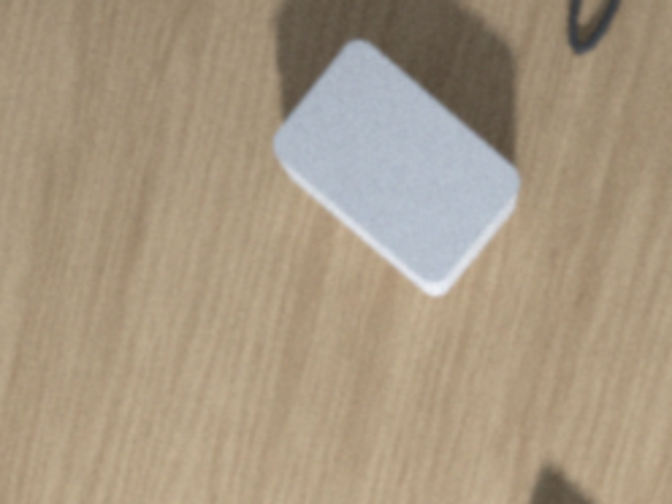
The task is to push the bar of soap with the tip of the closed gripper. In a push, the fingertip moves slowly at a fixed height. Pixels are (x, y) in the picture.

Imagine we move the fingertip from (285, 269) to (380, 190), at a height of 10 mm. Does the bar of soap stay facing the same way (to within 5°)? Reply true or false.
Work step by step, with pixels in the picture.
In the picture, it goes mostly right.
The center of mass is at (399, 173).
The push's line passes through the center of mass.
Pushing right, through the center of mass, slides it with almost no turn.
Answer: true
